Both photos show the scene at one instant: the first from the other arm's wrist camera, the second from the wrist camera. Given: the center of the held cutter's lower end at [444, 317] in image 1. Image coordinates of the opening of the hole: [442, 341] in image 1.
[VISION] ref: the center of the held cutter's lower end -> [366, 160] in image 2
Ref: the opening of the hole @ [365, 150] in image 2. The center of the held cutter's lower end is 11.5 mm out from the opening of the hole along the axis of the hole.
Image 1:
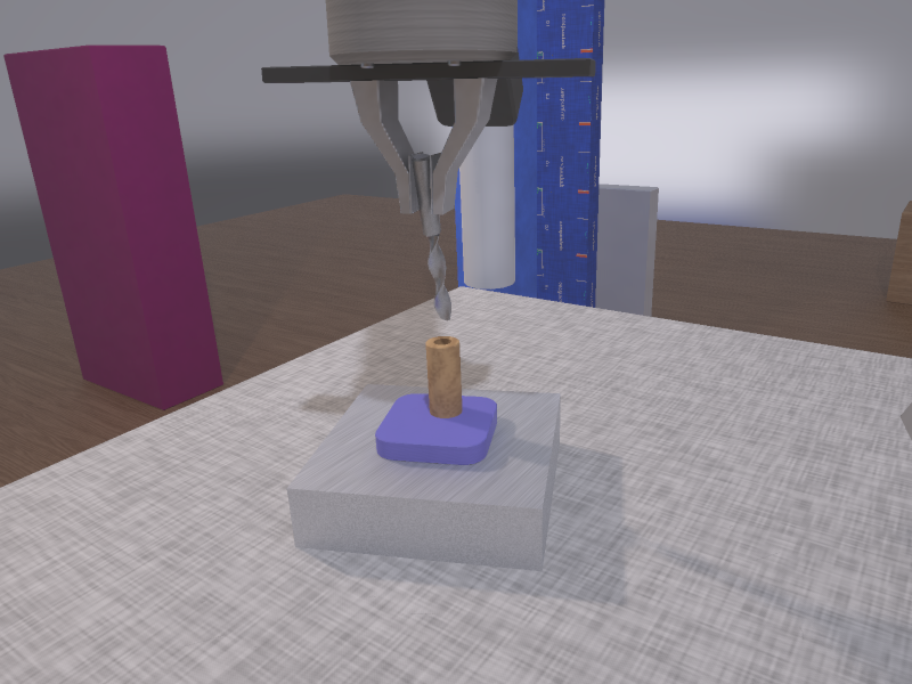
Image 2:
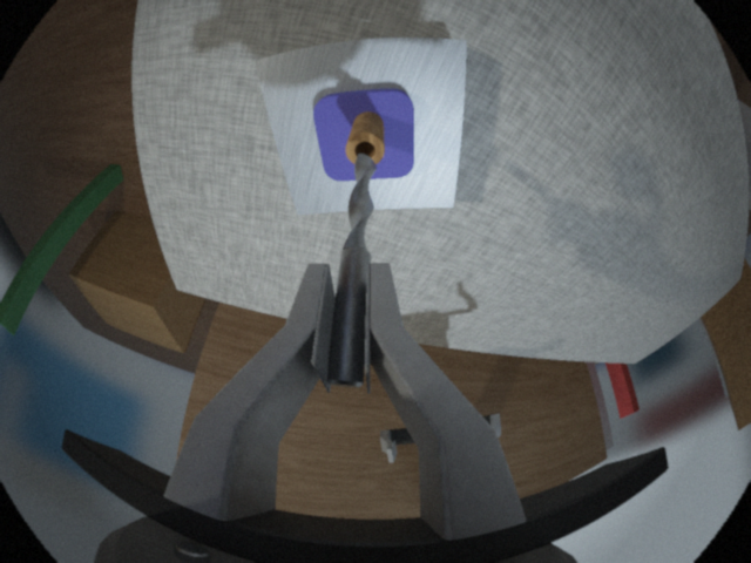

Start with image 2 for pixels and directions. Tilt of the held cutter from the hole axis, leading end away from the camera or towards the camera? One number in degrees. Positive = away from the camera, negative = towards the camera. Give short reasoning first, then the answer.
If it were straight, the held cutter would be seen about 25° from end-on
It's seen about 36° from end-on
Its tail end leans 36 - 25 = 11° away from the camera, so its leading end points towards the camera
Final answer: -11
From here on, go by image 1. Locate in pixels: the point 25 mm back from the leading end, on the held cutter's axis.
[437, 267]
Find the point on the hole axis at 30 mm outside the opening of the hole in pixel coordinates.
[439, 278]
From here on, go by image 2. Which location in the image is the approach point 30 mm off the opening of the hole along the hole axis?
[360, 187]
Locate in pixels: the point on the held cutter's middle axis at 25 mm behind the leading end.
[360, 209]
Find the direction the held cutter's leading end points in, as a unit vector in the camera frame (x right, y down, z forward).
[0.04, -0.88, 0.47]
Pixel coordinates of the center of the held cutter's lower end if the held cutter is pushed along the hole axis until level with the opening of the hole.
[367, 148]
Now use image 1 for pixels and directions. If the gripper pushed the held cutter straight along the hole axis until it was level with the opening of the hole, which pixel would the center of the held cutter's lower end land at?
[445, 341]
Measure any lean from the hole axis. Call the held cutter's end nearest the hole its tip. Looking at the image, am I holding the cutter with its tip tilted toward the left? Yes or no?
No
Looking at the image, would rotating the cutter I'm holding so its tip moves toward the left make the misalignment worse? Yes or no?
No
